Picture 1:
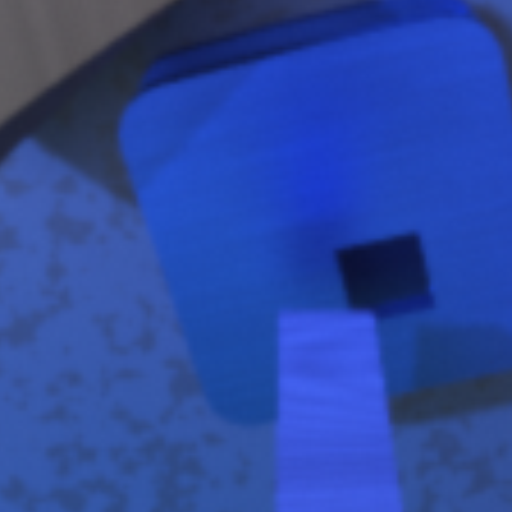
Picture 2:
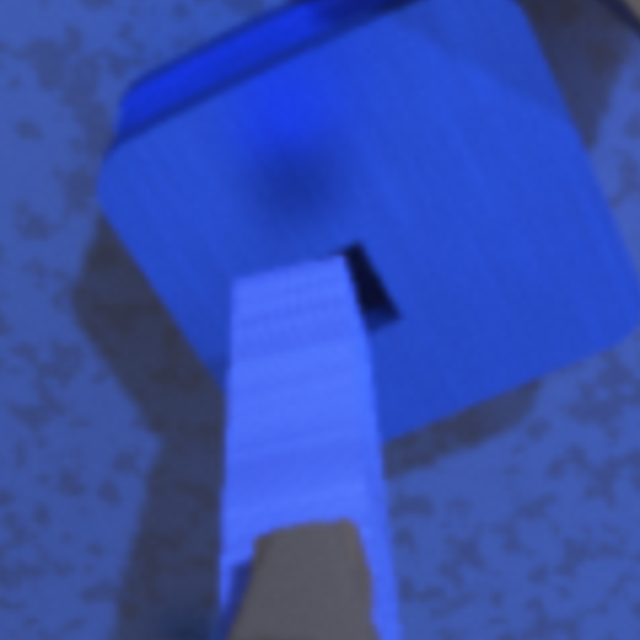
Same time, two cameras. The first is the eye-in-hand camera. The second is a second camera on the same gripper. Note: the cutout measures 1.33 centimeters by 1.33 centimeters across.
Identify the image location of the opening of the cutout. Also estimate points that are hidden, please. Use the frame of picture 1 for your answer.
[385, 279]
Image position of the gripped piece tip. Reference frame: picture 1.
[326, 351]
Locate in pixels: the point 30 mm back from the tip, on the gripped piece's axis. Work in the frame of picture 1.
[333, 468]
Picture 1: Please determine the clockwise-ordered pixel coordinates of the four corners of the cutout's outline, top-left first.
[333, 250], [419, 230], [435, 307], [353, 326]
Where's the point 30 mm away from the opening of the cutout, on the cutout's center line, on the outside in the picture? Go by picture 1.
[401, 369]
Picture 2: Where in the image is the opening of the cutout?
[336, 300]
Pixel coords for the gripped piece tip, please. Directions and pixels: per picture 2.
[302, 312]
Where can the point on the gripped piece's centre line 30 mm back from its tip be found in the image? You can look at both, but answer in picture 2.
[307, 459]
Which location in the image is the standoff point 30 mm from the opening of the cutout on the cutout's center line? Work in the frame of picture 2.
[348, 424]
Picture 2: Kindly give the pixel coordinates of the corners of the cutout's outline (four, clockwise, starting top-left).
[268, 282], [359, 240], [403, 318], [314, 357]
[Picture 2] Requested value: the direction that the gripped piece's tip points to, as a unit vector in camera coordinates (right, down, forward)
[-0.04, -0.66, 0.75]
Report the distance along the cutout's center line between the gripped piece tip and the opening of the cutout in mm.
18.9 mm
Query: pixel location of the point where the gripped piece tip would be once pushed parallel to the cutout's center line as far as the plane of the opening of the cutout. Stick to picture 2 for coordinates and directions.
[298, 242]
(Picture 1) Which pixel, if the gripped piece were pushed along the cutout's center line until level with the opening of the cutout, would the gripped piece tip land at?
[323, 296]
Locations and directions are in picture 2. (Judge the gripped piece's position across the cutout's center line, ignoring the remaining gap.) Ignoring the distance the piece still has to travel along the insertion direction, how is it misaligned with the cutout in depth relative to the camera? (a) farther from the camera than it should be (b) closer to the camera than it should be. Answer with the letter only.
b
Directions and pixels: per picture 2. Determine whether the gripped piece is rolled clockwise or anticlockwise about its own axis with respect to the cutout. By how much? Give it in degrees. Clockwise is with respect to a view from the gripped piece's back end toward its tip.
clockwise, 13°
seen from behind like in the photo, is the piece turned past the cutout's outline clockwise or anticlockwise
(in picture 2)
clockwise
